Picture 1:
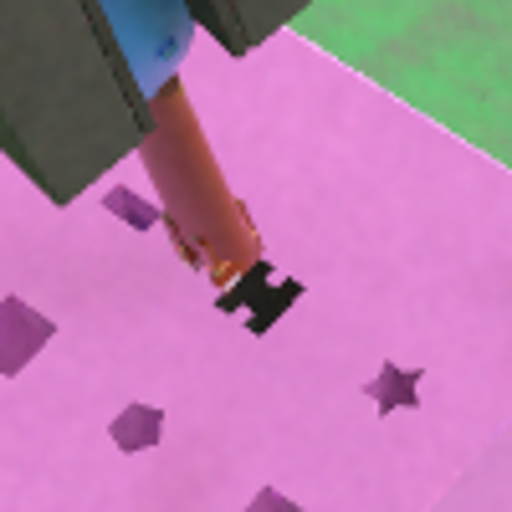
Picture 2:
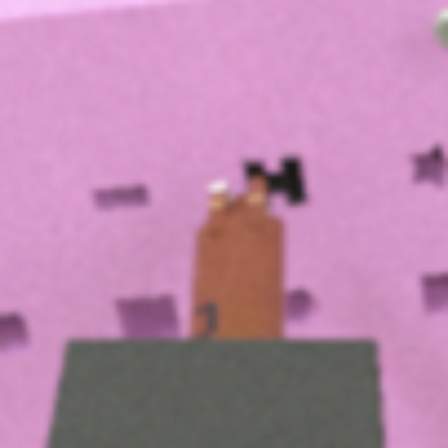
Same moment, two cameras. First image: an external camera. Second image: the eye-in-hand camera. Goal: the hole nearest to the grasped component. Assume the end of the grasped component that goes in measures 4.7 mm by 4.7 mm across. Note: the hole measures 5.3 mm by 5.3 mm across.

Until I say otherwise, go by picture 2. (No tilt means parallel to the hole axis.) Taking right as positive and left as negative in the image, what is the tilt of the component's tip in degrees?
-2°

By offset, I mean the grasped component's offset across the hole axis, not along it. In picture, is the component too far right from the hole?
No

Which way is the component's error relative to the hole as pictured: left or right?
Left
